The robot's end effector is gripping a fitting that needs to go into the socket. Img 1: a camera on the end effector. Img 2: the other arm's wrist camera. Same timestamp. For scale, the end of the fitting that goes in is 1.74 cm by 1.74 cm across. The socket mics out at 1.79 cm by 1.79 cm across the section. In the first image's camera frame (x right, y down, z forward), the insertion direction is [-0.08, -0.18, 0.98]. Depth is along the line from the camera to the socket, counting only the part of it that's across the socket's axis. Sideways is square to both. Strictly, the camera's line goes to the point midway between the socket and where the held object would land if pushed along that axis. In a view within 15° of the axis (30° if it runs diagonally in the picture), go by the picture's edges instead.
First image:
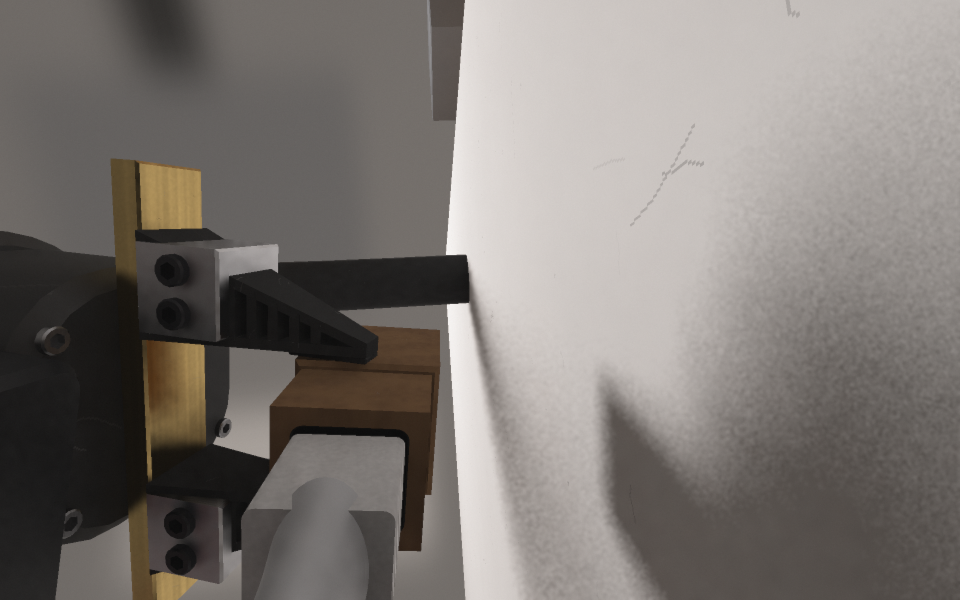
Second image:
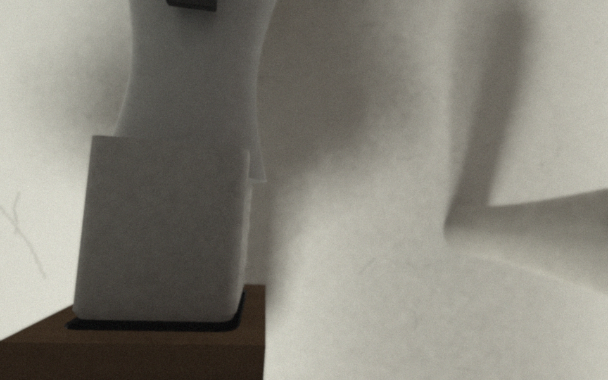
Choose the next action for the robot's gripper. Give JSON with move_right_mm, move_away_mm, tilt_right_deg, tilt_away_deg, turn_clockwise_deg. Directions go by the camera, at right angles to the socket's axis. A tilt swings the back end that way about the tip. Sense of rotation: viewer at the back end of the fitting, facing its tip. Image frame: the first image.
{"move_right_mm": 0.0, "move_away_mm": 0.0, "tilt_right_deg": 0, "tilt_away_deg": 0, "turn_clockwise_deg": 0}

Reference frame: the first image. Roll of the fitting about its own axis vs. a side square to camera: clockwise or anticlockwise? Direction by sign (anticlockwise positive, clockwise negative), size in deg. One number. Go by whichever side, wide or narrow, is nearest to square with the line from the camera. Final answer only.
14
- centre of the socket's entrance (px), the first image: (348,481)
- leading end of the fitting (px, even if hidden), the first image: (347,484)
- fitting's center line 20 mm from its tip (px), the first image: (317,577)
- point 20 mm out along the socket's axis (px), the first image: (318,573)
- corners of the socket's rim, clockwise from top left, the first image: (291,426), (408,431), (402,533), (290,531)
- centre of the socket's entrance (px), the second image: (174,304)
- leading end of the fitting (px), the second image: (175,298)
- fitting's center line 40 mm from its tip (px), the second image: (200,16)
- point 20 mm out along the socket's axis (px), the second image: (187,158)
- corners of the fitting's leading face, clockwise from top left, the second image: (72,319), (136,282), (242,285), (231,322)
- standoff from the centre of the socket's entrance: 0.7 mm
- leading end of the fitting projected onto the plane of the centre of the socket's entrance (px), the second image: (175,304)
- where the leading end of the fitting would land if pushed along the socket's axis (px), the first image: (348,481)
